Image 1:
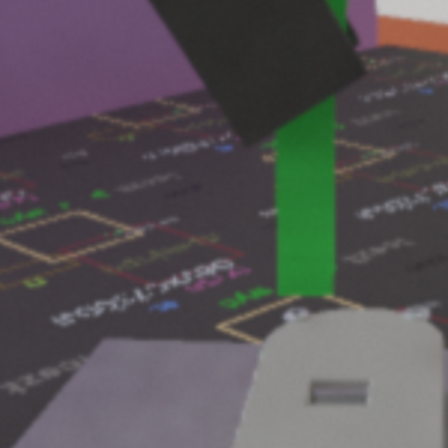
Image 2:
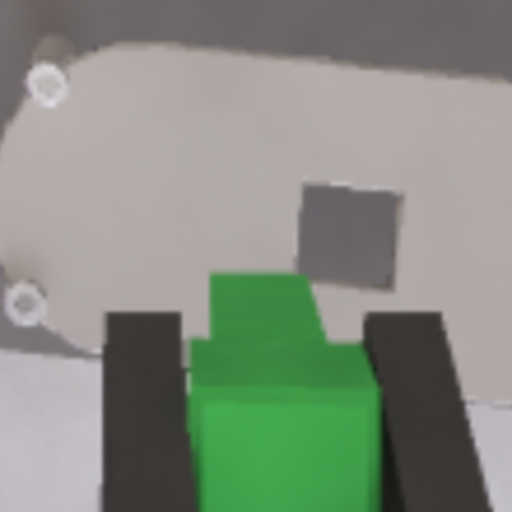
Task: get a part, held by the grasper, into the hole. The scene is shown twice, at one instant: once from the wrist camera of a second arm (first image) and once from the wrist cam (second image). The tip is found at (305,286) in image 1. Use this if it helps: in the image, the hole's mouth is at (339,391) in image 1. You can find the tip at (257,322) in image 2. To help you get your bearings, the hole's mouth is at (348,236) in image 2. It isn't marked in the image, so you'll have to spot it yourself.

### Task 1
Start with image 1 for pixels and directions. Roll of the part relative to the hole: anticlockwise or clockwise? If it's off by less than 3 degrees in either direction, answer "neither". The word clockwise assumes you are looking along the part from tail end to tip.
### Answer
Anticlockwise

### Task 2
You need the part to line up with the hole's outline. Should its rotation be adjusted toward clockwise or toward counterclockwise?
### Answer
It should be adjusted toward clockwise.

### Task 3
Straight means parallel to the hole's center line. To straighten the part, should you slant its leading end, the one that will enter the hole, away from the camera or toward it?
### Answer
away

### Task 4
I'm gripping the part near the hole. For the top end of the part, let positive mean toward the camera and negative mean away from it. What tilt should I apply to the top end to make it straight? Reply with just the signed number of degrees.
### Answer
2

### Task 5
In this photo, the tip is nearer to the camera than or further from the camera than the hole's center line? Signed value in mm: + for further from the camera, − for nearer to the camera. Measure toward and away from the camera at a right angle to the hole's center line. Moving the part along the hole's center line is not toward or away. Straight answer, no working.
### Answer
+11.1

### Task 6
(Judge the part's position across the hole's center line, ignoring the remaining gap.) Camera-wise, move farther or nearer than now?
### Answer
Nearer

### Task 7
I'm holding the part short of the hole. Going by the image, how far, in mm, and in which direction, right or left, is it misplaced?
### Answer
4.9 mm, left
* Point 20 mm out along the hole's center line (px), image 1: (333,285)
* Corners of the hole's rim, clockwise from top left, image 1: (312,379), (370,378), (367,404), (306,404)
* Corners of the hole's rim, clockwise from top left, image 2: (304,182), (401,193), (391,290), (294,279)
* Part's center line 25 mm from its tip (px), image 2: (268,388)
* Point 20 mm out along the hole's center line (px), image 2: (374,284)
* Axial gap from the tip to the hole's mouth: 16.0 mm
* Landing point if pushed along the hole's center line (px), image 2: (246,281)
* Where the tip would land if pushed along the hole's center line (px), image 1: (310,367)

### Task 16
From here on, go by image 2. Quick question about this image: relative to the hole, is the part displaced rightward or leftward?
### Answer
It's displaced leftward.
